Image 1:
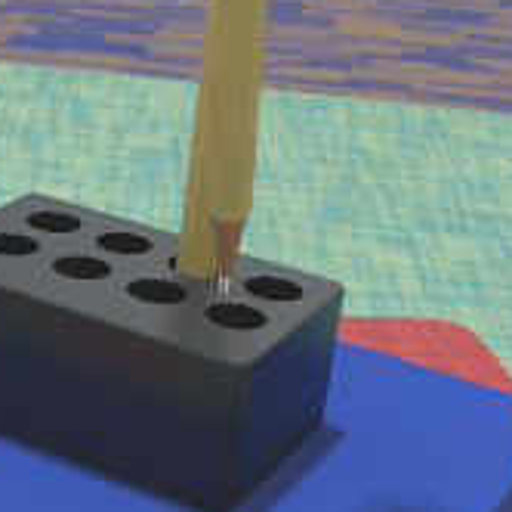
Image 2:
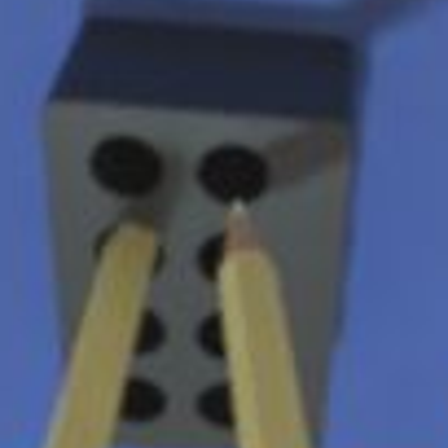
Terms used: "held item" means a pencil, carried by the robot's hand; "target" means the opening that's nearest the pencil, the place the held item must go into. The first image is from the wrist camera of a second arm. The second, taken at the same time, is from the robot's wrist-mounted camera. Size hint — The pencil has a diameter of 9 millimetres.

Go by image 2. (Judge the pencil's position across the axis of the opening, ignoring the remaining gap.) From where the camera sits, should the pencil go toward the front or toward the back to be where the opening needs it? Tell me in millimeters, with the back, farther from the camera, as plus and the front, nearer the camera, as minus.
-2.8 mm

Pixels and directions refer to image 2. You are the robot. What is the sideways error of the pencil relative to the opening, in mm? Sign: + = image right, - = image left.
+1.3 mm

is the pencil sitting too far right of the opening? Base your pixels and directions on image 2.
yes

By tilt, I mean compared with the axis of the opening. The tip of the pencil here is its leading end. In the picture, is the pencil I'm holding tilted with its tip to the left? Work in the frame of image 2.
Yes

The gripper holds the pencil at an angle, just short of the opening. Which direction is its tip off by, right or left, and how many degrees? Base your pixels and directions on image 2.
Left, 10 degrees
